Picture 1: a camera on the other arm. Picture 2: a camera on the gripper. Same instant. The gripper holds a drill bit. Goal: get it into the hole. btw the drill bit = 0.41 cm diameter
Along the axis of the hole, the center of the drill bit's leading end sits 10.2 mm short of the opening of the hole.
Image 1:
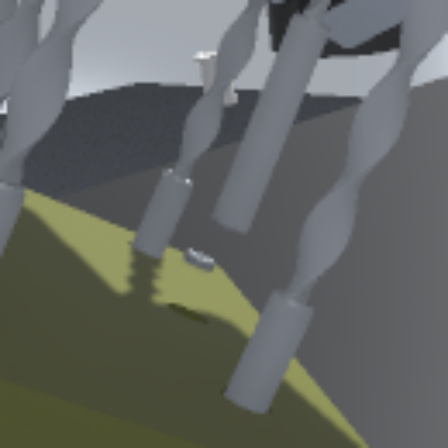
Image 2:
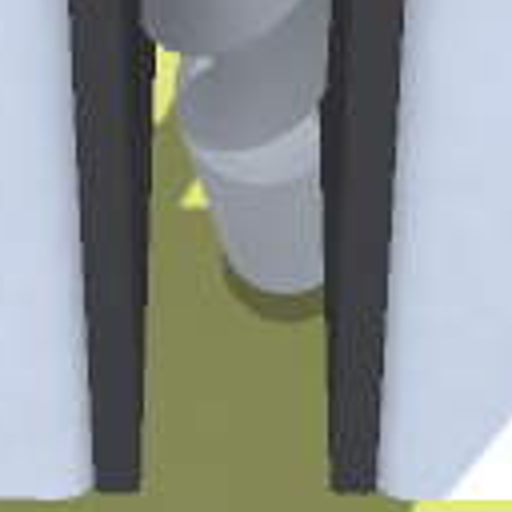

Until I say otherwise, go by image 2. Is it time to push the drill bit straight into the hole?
Yes. It's lined up and straight, so slide it straight in.
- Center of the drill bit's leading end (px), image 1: [228, 228]
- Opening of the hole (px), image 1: [188, 313]
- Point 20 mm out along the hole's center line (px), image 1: [265, 143]
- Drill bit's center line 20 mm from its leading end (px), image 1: [301, 48]
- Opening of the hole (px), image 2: [289, 253]
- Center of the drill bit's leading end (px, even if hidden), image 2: [286, 229]
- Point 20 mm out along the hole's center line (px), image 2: [288, 185]
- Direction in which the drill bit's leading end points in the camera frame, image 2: [0.05, -0.10, 0.99]
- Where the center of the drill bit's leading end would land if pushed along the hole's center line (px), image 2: [287, 259]
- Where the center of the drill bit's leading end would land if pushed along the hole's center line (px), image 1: [189, 313]
